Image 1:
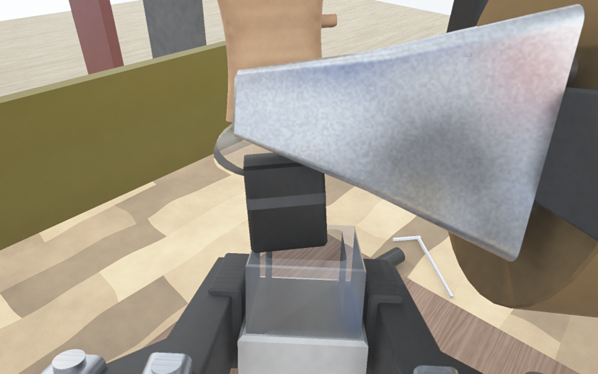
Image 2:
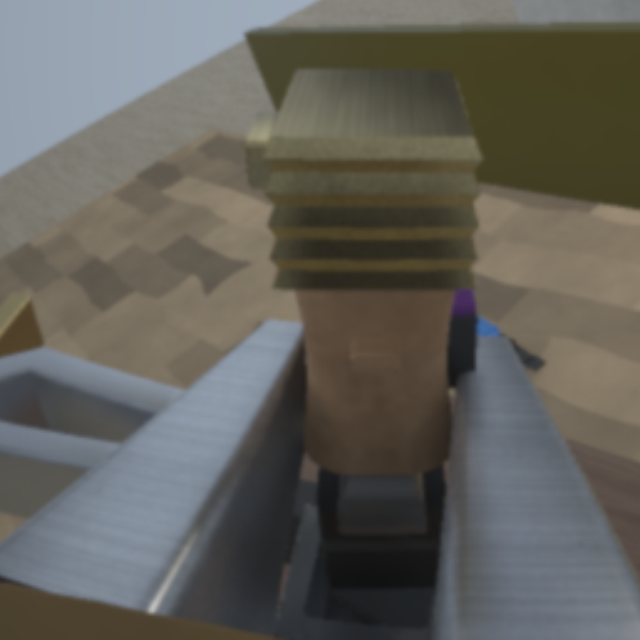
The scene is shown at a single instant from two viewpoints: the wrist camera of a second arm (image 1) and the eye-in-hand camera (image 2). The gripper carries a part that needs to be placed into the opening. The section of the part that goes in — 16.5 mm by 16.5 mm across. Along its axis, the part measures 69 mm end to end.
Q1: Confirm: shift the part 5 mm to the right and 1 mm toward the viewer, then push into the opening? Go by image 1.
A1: Not yet. Tilt the part's rear end 5° to the right, pivoting on its tip. Turn it 8° clockwise, as seen from its rear end. Then make that move, and push it straight in.
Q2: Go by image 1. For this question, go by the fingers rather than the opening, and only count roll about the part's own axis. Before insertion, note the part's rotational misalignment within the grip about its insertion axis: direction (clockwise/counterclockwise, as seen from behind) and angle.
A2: Counterclockwise, 8°
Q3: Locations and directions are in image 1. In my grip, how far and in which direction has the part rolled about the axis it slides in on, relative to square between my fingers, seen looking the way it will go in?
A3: 8° counterclockwise
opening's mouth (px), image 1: [306, 242]
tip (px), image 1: [286, 235]
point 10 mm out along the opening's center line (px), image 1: [308, 201]
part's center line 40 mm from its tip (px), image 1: [274, 54]
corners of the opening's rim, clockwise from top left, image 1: [272, 226], [341, 229], [347, 261], [264, 257]
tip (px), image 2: [385, 548]
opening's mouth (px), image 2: [372, 575]
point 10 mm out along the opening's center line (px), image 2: [368, 538]
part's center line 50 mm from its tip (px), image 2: [374, 264]
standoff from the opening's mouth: 1 mm
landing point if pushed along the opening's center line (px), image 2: [385, 551]
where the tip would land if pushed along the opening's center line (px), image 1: [286, 239]
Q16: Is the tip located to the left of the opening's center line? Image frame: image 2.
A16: no
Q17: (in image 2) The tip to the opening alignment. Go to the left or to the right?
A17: left
